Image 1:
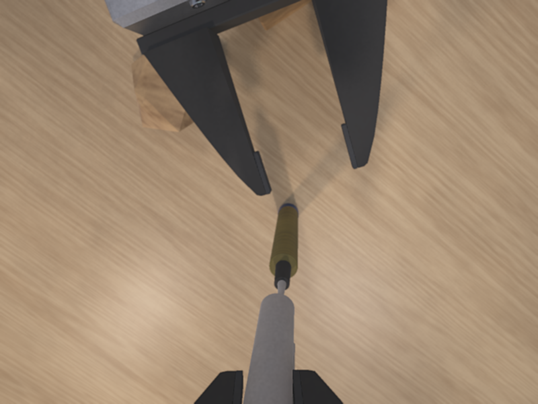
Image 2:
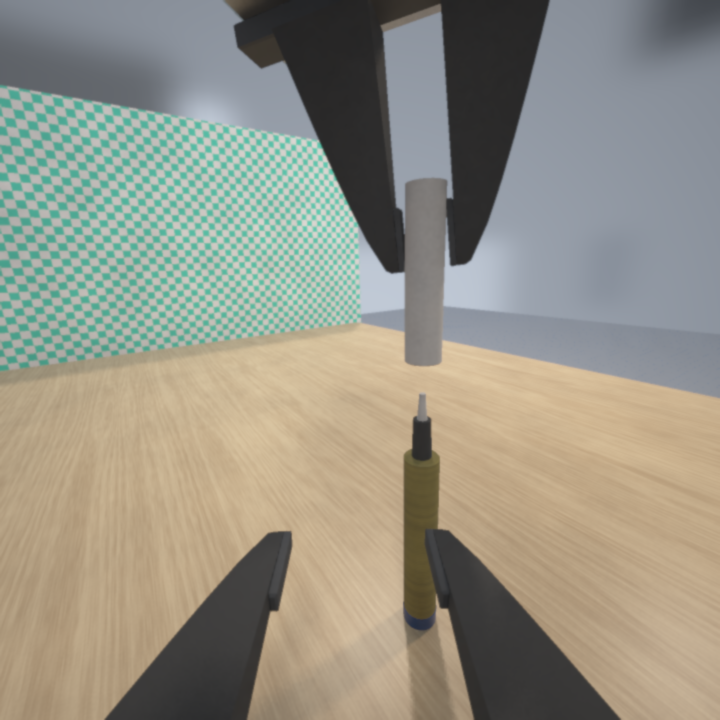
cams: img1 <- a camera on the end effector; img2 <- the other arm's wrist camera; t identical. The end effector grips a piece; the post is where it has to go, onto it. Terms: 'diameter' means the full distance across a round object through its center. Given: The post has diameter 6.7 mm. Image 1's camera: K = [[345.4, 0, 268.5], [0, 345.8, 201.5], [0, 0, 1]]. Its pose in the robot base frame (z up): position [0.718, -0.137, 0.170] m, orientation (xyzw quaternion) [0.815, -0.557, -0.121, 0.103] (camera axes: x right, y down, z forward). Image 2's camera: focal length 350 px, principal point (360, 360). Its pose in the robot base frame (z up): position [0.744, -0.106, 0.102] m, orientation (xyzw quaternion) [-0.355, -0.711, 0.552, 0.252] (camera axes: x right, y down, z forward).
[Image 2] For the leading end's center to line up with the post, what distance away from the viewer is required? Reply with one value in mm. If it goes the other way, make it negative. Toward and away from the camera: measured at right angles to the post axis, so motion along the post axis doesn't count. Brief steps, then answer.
Image 2: leading end at (422, 361), post at (422, 393)
Image 1: leading end at (277, 307), post at (280, 297)
Let g be the gap along the axis, d the offset away from image 2's camera, and s the offset to the right in image 2
s ≈ 0.0 mm
In image 2 it looks 9.5 mm out along the axis: 0.94 g + 0.35 d = 9.5
In image 1 it looks 3.4 mm out along the axis: 0.55 g + 0.82 d + 0.17 s = 3.4
Solving: g = 11.4 mm, d = -3.5 mm
So: 3.5
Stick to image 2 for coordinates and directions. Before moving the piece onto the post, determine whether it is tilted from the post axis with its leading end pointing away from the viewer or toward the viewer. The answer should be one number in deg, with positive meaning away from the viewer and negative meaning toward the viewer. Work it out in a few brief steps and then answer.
If it were straight, the piece would be seen about 74° from end-on
It's seen about 75° from end-on
Its rear end leans 75 - 74 = 1° away from the viewer, so its leading end points toward the viewer
So: -1
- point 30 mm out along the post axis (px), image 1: (275, 357)
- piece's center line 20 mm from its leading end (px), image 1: (272, 351)
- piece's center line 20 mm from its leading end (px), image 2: (424, 294)
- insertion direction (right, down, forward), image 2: [0.03, 0.96, 0.26]
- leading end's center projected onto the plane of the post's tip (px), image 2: (422, 397)
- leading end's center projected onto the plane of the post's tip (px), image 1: (279, 288)
